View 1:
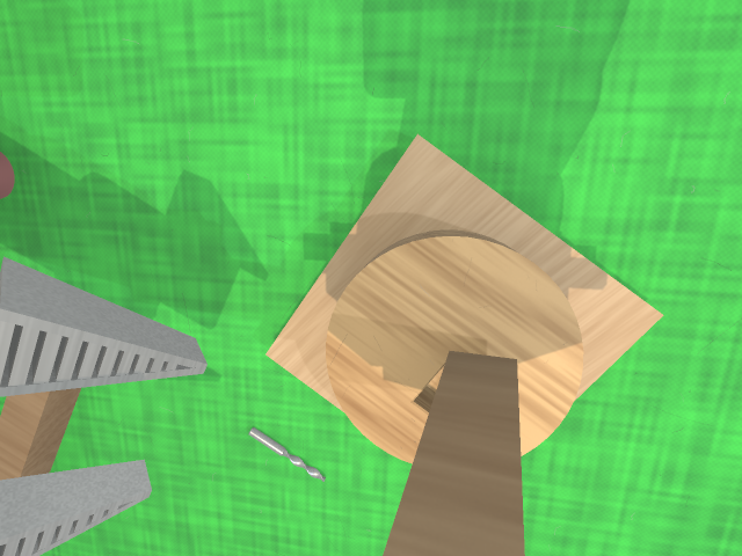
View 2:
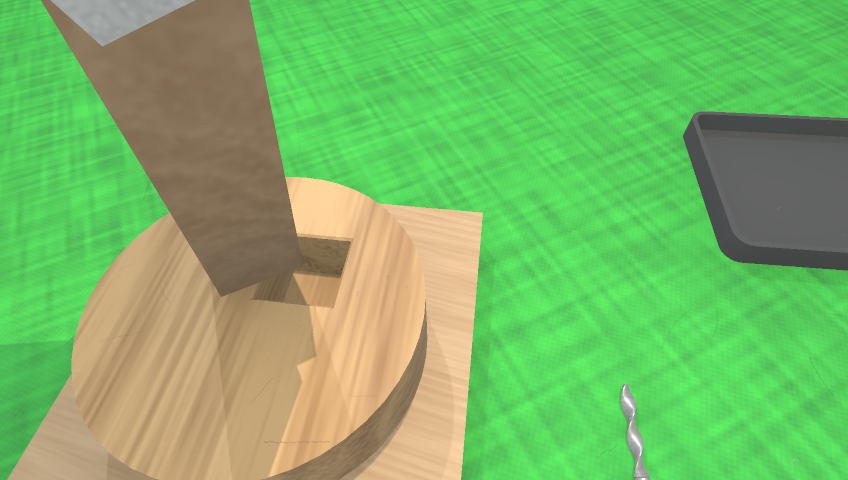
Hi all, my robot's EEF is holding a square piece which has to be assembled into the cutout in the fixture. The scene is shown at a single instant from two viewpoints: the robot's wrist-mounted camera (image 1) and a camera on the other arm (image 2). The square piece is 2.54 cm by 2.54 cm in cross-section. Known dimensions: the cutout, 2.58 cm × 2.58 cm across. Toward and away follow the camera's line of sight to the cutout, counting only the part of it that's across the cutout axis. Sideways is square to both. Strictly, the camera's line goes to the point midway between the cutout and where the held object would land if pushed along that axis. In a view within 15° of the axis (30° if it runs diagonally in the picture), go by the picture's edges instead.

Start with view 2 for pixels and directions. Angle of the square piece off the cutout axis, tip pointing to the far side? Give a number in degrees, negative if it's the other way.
11
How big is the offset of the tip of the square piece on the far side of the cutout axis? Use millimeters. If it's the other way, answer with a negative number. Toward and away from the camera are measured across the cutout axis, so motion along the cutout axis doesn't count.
9.3
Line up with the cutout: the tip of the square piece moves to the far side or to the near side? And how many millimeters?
near side, 9.3 mm
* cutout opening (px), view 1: (455, 399)
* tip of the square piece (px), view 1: (480, 383)
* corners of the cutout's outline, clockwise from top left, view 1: (449, 360), (498, 396), (460, 436), (413, 402)
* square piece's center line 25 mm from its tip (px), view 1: (475, 422)
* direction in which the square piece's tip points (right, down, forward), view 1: [0.33, -0.27, 0.90]
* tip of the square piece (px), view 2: (249, 247)
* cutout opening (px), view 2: (303, 267)
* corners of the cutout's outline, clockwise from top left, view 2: (278, 233), (350, 240), (331, 305), (252, 297)
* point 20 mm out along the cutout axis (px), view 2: (288, 229)
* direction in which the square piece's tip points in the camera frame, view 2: [-0.13, 0.50, 0.86]
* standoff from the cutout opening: 8.6 mm
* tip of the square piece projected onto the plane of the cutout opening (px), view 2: (258, 263)
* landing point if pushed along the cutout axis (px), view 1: (478, 373)
